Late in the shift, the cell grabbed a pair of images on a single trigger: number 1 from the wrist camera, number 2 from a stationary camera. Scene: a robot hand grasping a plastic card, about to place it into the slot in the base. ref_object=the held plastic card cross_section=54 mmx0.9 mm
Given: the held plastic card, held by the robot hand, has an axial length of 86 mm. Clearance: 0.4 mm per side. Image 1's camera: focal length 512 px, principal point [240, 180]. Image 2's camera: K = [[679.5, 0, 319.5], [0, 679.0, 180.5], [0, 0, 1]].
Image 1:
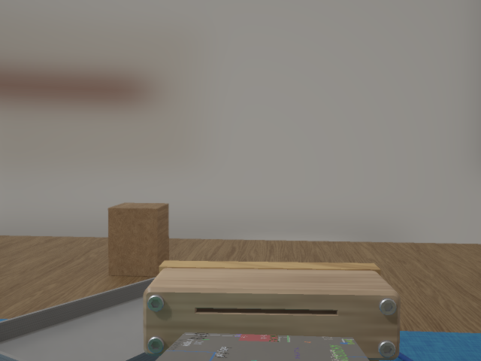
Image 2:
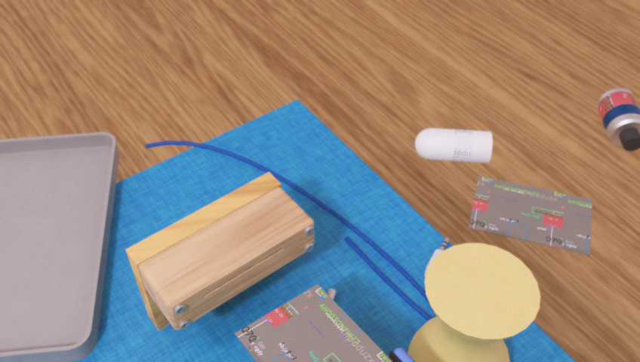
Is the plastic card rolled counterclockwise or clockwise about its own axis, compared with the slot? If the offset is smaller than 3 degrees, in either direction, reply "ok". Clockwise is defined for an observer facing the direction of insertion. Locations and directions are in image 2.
ok

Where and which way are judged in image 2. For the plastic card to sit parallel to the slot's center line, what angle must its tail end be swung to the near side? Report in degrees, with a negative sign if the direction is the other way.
-9.9

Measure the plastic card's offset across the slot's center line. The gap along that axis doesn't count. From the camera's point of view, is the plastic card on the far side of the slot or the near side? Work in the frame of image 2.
The near side

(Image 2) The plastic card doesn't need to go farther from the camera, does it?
Yes, it does.
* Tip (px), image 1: [267, 336]
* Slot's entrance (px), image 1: [266, 311]
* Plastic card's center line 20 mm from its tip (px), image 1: [265, 349]
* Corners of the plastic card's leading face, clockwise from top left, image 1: [189, 332], [348, 337], [348, 340], [189, 335]
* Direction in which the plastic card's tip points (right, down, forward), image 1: [0.08, 0.11, 0.99]
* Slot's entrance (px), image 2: [244, 271]
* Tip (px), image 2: [277, 308]
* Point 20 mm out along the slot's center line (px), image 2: [264, 294]
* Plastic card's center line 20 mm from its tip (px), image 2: [297, 331]
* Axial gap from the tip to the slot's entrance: 32.9 mm
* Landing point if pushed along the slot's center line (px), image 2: [244, 269]
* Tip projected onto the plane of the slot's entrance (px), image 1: [266, 306]

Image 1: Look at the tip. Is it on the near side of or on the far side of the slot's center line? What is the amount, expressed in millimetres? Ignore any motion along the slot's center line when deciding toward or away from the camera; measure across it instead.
Near side, 2.2 mm
